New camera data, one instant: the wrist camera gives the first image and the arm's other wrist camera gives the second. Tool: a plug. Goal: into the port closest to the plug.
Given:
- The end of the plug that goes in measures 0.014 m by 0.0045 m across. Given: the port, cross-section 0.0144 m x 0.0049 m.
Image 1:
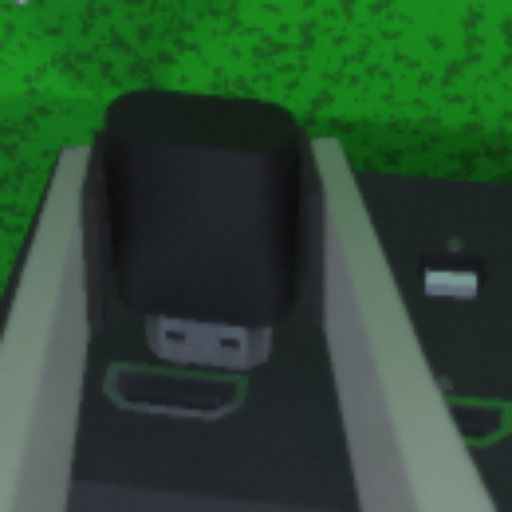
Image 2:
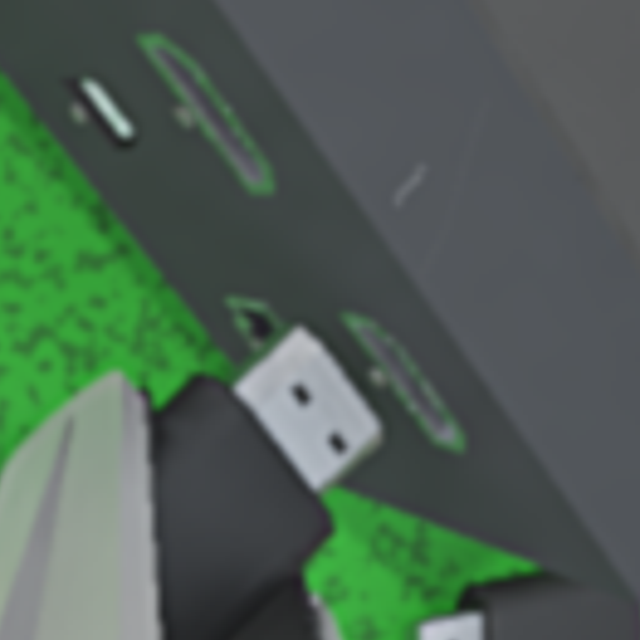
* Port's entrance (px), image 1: (173, 391)
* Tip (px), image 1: (207, 351)
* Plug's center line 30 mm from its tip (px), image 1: (200, 146)
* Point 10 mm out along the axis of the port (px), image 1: (168, 331)
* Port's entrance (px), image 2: (410, 385)
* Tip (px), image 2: (340, 382)
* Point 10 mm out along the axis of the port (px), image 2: (333, 462)
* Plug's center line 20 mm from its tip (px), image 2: (182, 535)
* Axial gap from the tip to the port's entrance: 4 mm
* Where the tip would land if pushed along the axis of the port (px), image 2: (370, 351)
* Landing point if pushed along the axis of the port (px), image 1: (208, 375)
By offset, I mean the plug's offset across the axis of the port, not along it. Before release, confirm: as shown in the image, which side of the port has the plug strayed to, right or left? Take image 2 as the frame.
Left
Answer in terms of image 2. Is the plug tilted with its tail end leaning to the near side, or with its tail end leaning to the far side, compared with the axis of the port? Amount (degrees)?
0°
